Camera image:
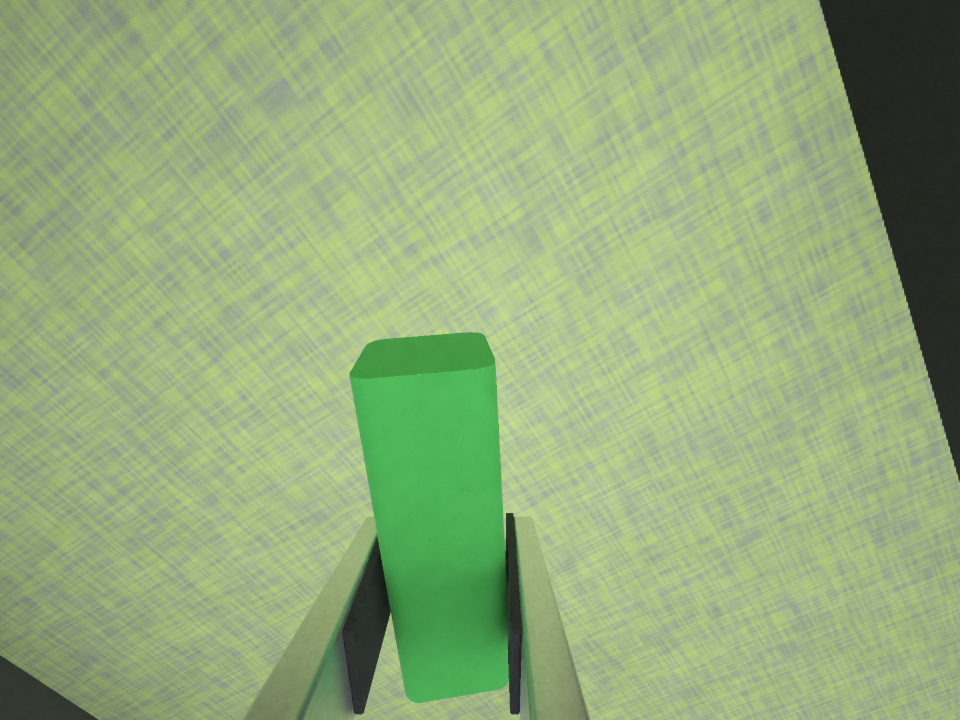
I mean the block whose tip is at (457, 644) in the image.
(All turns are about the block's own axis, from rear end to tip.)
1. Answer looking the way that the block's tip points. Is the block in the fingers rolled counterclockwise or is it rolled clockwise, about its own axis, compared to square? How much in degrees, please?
counterclockwise, 7°
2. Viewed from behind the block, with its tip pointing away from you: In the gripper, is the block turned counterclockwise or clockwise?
counterclockwise
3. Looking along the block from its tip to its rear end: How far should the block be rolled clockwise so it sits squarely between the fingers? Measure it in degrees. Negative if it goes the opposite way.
-7
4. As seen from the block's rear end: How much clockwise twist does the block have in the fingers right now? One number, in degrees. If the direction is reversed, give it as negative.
-7
